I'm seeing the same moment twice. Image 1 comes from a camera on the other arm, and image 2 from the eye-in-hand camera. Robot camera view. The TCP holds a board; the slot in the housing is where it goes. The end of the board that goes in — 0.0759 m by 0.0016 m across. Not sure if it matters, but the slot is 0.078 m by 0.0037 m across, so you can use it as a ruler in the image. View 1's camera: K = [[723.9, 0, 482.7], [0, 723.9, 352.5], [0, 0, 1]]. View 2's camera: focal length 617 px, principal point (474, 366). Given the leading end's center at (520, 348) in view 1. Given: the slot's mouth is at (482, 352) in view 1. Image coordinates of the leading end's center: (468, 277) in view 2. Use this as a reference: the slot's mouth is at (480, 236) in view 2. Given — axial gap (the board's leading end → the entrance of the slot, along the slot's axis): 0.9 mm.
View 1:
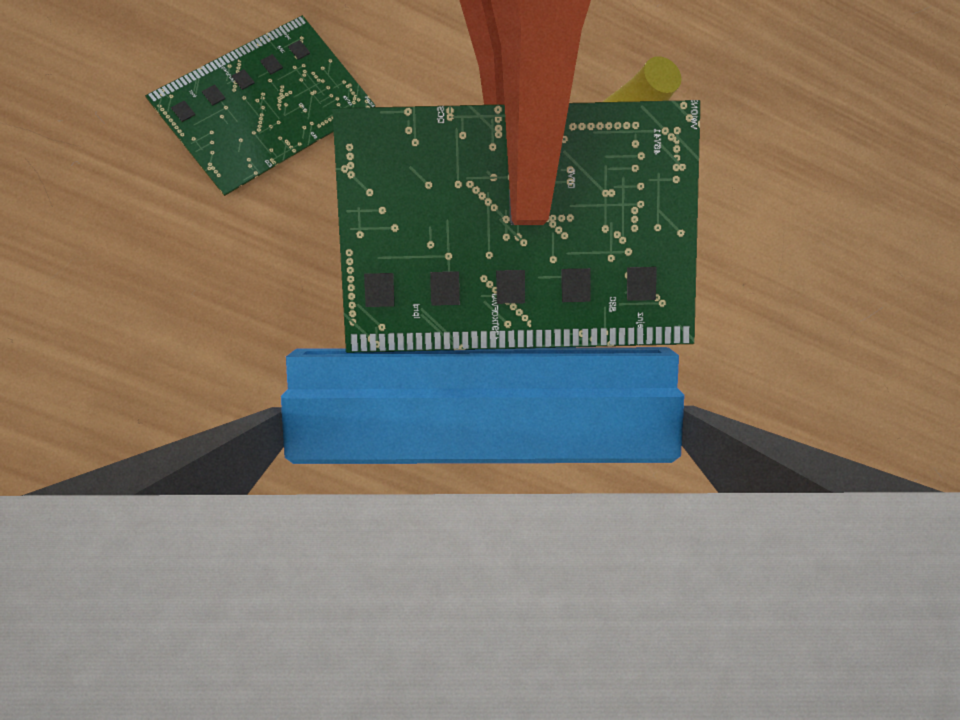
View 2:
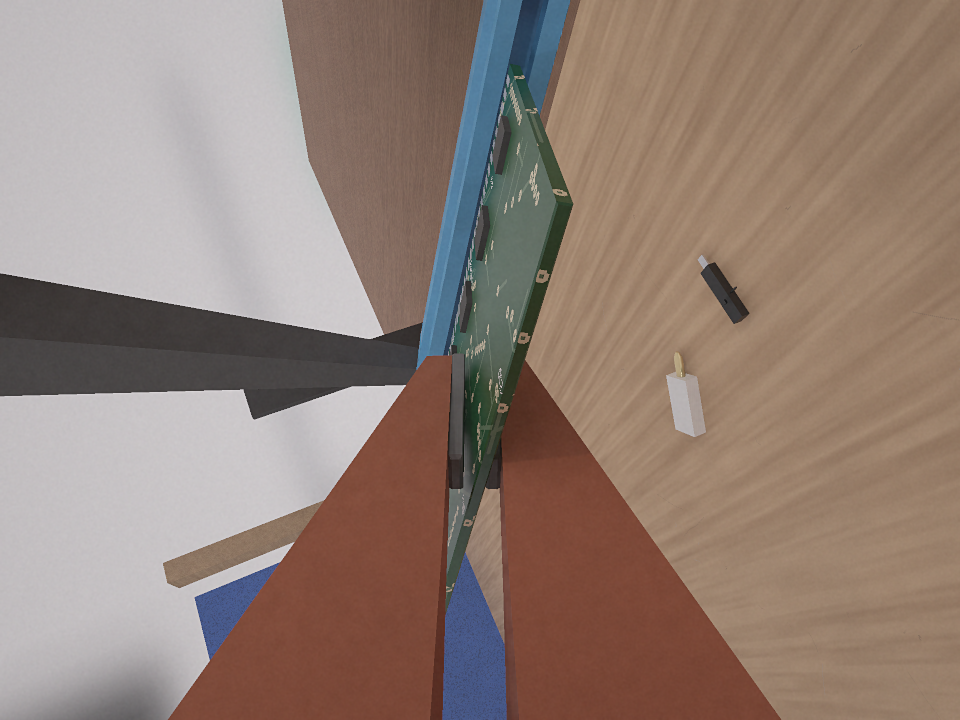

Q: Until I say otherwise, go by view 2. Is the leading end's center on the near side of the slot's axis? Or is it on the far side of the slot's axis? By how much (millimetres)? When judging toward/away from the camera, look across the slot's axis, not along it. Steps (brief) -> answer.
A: View 2: leading end at (468, 277), slot at (480, 236)
View 1: leading end at (520, 348), slot at (482, 352)
Let g be the gap along the axis, d the offset away from view 2's camera, and s the offset to the right in view 2
s ≈ -2.1 mm
In view 2 it looks 7.5 mm out along the axis: 0.46 g + 0.89 d + 0.02 s = 7.5
In view 1 it looks 0.8 mm out along the axis: 0.98 g + 0.04 d + 0.19 s = 0.8
Solving: g = 0.9 mm, d = 8.0 mm
=> 8.0 mm to the far side
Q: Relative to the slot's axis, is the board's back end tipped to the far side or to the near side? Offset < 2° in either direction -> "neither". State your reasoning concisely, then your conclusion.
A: If it were straight, the board would be seen about 31° from end-on
It's seen about 30° from end-on
Its back end leans 31 - 30 = 1° to the near side, so its leading end points to the far side
=> neither
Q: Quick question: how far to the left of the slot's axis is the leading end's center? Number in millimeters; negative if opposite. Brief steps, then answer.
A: Leading end at (468, 277), slot at (480, 236)
Gap along the axis ≈ 0.9 mm
Pushed straight in, it lands at (468, 274)
Its miss has a component of 11.2 px left
Scale that way ≈ 5.33 px/mm
Offset = 11.2 / 5.33 = 2.1 mm
=> 2.1
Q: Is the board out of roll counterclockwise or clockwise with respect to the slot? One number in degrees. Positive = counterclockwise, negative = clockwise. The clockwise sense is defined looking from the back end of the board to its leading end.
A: 1
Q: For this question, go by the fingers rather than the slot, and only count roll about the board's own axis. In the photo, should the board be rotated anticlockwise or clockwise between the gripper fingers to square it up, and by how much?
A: It should be rotated 11° anticlockwise between the fingers.
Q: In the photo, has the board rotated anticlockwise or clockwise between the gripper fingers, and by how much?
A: It has rotated 11° clockwise between the fingers.
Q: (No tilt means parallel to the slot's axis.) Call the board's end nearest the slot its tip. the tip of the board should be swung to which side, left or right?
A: right
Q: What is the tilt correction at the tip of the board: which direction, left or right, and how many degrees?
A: Right, 2°
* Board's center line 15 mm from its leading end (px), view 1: (519, 279)
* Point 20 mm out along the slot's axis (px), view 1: (482, 260)
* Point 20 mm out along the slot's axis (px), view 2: (480, 296)
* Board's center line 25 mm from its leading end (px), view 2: (473, 357)
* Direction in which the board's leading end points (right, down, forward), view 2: [-0.04, -0.62, 0.78]
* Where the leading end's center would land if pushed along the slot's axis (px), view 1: (520, 352)
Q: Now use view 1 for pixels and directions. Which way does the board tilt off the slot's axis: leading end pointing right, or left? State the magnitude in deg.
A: 1° right
